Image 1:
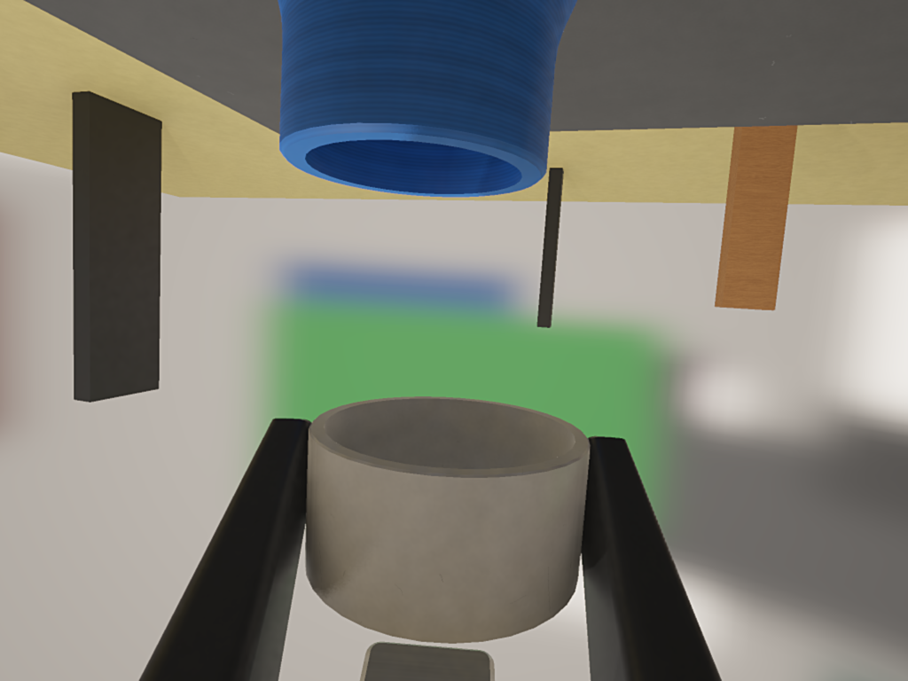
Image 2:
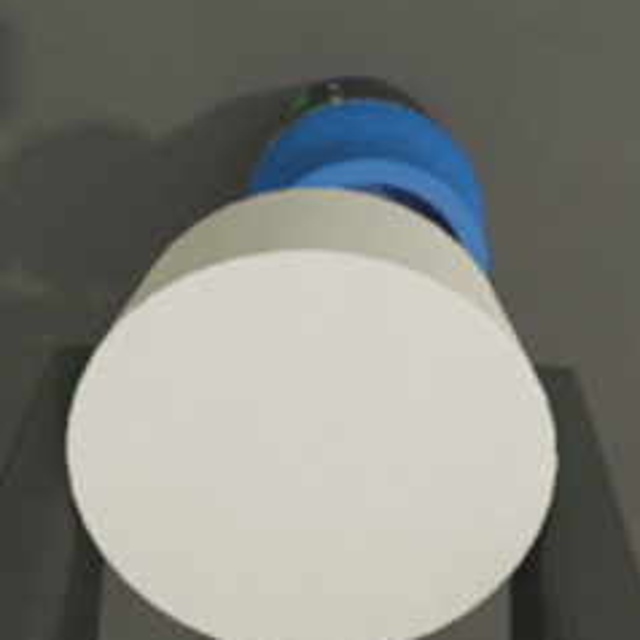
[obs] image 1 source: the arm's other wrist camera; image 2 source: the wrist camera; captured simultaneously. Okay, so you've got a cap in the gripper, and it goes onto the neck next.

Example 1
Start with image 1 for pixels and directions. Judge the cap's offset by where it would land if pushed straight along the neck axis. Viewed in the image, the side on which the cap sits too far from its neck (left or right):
Right

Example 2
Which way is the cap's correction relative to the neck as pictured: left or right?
Left

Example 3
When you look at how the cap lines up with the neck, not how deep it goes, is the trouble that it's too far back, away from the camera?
Yes

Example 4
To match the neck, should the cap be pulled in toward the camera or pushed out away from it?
Pulled in

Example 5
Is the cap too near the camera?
No
